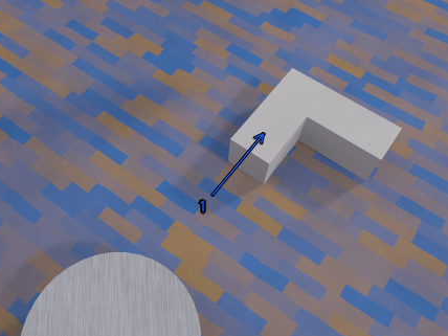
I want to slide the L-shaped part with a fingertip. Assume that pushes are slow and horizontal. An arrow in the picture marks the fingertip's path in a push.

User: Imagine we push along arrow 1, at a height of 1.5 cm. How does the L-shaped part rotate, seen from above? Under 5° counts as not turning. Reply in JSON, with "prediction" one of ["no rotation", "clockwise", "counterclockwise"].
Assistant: {"prediction": "clockwise"}
